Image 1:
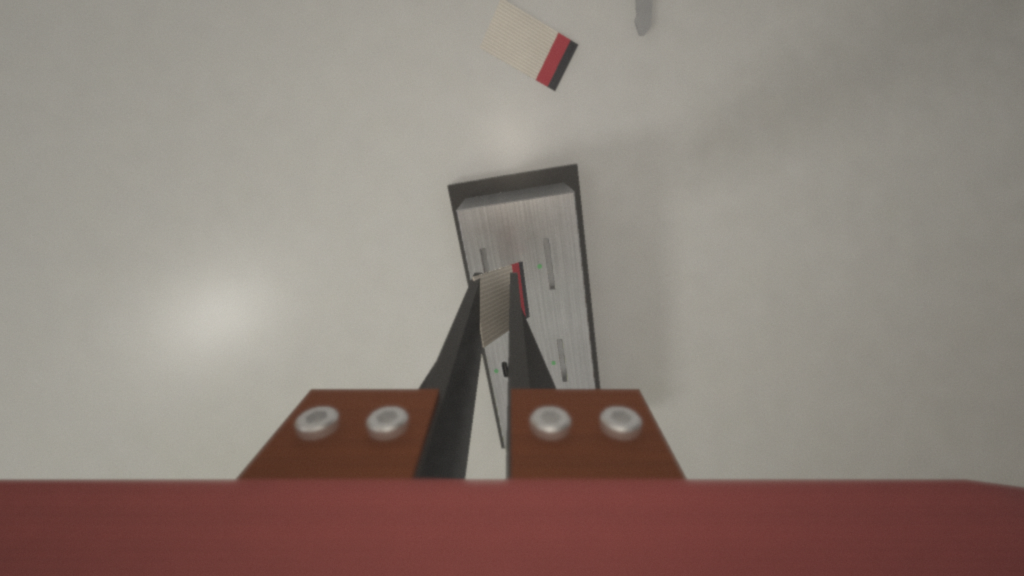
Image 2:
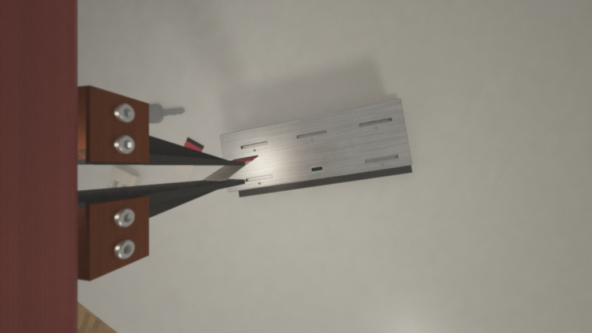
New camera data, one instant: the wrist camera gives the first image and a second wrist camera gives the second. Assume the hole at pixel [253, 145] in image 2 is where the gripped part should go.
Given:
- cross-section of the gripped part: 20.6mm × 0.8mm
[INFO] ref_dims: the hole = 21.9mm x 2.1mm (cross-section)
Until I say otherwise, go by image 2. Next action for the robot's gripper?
Swing the gripped part's back end 24° toward the top of the picture and 5° toward the viewer, pivoting on its tip. Move the gripped part 10.1 mm toward the top of the picture and 4.6 mm away from the viewer. Then slide it straight in.
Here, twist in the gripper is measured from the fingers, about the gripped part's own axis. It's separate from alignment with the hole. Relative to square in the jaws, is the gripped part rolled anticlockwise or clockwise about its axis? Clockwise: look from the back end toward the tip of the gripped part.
Anticlockwise
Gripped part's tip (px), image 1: (525, 289)
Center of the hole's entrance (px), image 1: (549, 264)
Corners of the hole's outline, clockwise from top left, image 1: (543, 239), (548, 238), (555, 288), (550, 289)
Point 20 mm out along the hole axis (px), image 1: (554, 280)
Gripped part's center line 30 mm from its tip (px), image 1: (489, 307)
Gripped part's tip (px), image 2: (245, 157)
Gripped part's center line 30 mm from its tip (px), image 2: (219, 176)
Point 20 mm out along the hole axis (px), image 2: (243, 142)
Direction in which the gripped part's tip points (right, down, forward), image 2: [0.33, -0.39, 0.86]
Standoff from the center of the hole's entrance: 21.8 mm
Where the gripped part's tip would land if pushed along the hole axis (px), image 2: (257, 158)
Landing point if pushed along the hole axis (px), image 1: (523, 271)
